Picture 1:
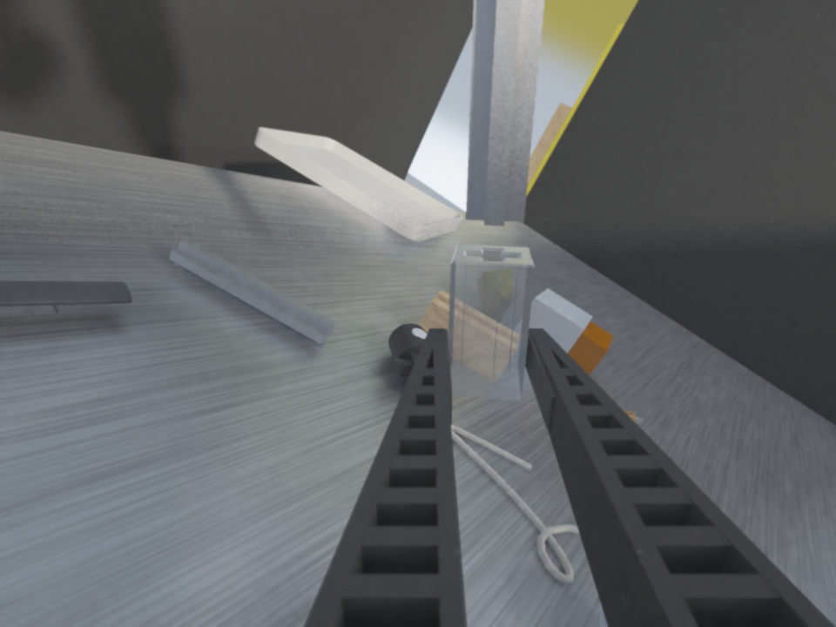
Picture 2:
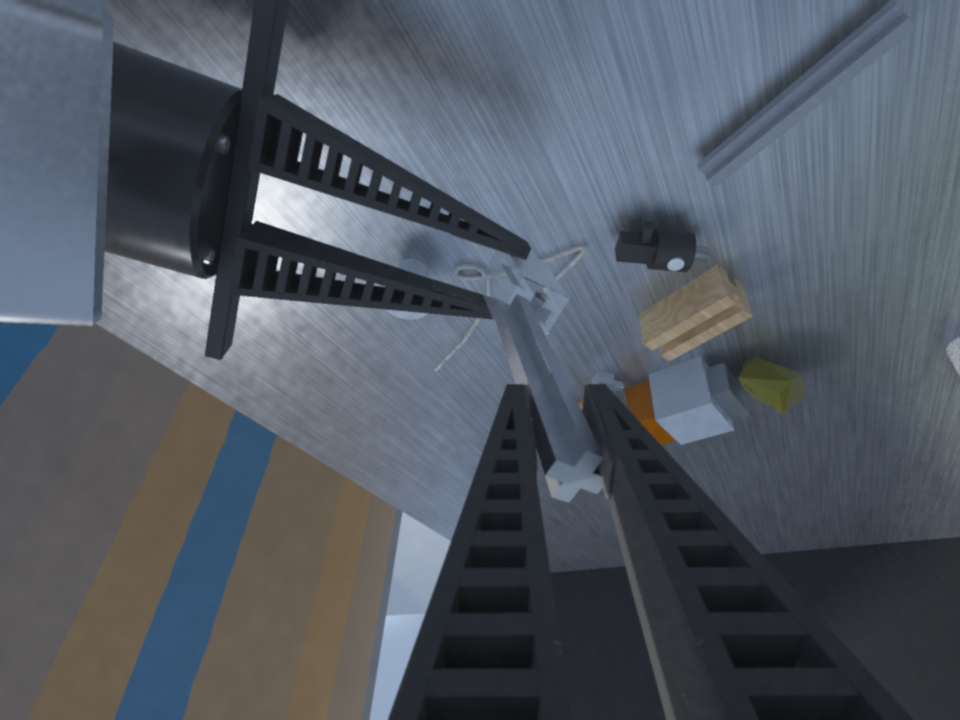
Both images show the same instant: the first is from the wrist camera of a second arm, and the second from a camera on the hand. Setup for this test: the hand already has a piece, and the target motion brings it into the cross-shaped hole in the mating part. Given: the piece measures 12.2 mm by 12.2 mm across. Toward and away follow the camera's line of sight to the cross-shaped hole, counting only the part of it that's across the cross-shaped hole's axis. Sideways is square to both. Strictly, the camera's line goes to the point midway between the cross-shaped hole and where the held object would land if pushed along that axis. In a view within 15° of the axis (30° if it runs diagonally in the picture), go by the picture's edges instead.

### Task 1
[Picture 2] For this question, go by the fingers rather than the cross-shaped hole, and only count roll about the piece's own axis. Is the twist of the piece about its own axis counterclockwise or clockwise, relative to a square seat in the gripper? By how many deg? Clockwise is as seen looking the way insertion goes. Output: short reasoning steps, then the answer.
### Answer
Across its tip, its midline runs from (502, 329) to (522, 296)
Square in the fingers, that would run from (511, 330) to (512, 294)
So it's rolled about 29° clockwise
Answer: Clockwise, 29 degrees
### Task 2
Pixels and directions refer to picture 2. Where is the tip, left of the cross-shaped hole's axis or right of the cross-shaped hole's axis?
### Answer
Left
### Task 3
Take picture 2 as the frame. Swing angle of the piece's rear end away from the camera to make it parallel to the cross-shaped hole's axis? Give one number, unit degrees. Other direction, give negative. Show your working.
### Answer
If it were straight, the piece would be seen about 30° from end-on
It's seen about 27° from end-on
Its rear end leans 30 - 27 = 3° closer to the camera, so its tip points farther from the camera
Answer: 3
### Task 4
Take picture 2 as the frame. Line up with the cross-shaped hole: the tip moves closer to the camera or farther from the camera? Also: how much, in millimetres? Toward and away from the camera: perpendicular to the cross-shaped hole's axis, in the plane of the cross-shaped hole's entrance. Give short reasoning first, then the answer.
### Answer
Picture 2: tip at (512, 312), cross-shaped hole at (533, 311)
Picture 1: tip at (494, 218), cross-shaped hole at (492, 254)
Let g be the gap along the axis, d the offset away from picture 2's camera, and s the offset to the right in picture 2
s ≈ -6.1 mm
In picture 2 it looks -2.9 mm out along the axis: 0.51 g + 0.86 d + 0.03 s = -2.9
In picture 1 it looks 7.5 mm out along the axis: 0.97 g + 0.19 d + 0.13 s = 7.5
Solving: g = 10.4 mm, d = -9.3 mm
Answer: Farther, 9.3 mm
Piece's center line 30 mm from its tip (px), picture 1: (505, 58)
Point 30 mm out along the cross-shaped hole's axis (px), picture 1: (501, 120)
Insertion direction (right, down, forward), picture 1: [-0.01, 0.93, 0.36]
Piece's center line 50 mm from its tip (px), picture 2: (548, 404)
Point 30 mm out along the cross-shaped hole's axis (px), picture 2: (560, 357)
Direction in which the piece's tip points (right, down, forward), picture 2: [-0.13, -0.50, 0.86]
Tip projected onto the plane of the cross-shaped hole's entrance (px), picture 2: (505, 298)
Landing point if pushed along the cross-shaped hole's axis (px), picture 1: (491, 265)
